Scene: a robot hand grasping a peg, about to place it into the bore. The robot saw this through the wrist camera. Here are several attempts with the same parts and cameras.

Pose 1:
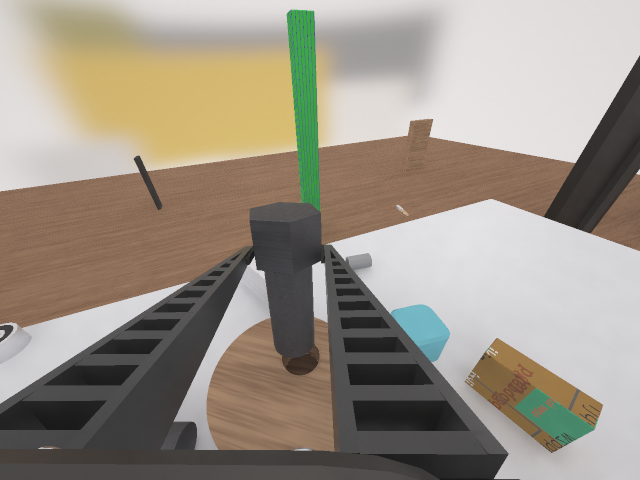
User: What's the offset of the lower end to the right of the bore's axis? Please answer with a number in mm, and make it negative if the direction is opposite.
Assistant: -3.1
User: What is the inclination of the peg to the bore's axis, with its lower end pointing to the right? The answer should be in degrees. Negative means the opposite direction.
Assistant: -3
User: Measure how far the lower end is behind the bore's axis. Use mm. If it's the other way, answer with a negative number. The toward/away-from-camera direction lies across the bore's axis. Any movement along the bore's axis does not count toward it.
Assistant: -4.1
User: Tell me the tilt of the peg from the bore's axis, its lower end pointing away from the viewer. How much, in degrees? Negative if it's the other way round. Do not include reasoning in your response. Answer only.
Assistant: -10

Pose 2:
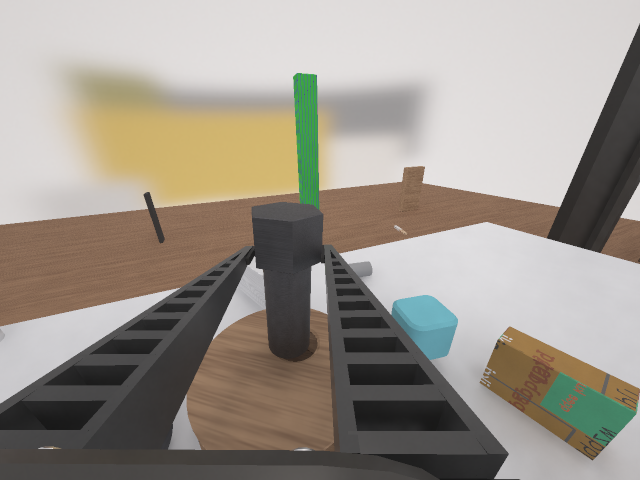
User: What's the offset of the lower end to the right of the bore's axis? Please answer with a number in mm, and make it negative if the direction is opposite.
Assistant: -5.4
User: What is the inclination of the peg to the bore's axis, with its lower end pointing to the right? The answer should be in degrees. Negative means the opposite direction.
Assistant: -3
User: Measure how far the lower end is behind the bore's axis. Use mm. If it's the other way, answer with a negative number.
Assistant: -1.9
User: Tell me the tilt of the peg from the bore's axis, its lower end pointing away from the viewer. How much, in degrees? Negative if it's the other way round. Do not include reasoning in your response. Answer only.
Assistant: -1
